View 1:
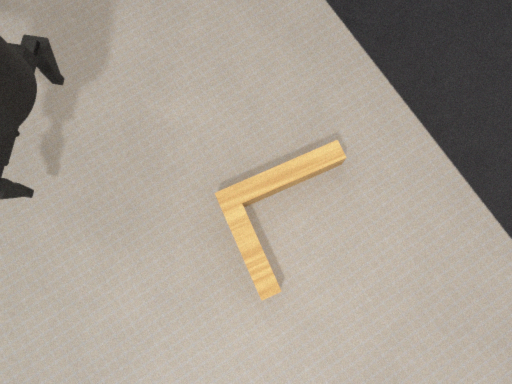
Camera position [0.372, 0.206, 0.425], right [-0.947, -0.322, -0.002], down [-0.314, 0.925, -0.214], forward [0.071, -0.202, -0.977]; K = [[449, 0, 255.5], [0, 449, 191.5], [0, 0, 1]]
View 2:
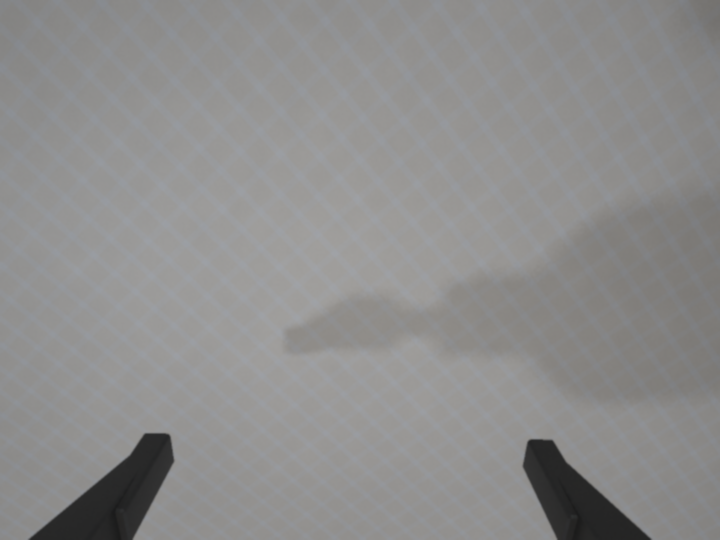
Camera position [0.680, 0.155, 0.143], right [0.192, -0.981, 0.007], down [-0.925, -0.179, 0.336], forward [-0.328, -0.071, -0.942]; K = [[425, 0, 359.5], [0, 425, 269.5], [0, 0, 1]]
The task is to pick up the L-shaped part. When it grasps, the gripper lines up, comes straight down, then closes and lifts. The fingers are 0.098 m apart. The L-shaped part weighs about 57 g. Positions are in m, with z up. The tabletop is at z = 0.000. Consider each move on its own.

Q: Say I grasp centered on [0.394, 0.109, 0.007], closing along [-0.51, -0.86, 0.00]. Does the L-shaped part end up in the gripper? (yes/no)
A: no

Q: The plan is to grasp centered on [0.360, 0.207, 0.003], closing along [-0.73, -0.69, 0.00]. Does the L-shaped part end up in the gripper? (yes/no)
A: yes

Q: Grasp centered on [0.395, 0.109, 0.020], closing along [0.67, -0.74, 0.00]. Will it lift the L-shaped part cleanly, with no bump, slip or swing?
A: Yes.

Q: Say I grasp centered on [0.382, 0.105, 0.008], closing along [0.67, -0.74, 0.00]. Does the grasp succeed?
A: Yes

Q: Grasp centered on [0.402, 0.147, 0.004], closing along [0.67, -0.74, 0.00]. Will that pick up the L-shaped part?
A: No

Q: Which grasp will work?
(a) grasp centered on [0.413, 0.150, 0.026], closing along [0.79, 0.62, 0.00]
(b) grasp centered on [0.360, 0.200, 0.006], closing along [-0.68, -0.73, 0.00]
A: (b)

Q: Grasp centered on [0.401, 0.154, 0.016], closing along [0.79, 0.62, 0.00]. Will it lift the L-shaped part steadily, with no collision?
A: Yes.

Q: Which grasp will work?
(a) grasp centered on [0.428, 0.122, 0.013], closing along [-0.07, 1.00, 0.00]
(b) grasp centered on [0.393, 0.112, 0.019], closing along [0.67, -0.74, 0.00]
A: (b)
